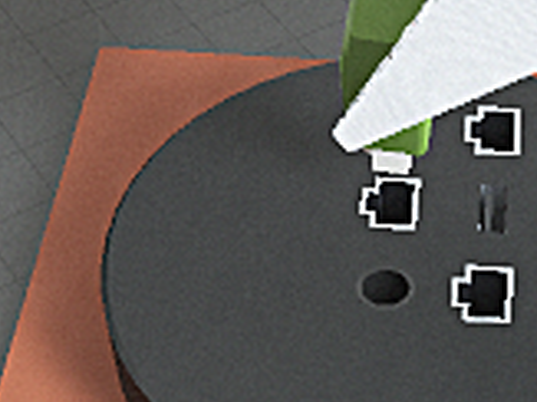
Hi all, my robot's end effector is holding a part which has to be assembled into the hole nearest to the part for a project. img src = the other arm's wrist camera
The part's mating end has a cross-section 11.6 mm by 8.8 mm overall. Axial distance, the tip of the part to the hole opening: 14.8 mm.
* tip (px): (395, 144)
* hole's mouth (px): (395, 203)
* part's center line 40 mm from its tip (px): (391, 31)
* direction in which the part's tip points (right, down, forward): [-0.01, 0.26, 0.97]
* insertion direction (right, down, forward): [-0.02, 0.60, 0.80]
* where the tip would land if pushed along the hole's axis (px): (395, 203)
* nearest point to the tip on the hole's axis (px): (395, 144)
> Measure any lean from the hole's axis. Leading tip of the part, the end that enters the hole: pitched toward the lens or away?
Away
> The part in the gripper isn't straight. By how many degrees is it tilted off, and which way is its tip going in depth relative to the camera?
22°, tip away from the camera
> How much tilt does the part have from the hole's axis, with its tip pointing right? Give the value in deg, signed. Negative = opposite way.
+1
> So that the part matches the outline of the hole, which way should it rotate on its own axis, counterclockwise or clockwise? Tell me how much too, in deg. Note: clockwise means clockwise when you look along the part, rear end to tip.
counterclockwise, 5°
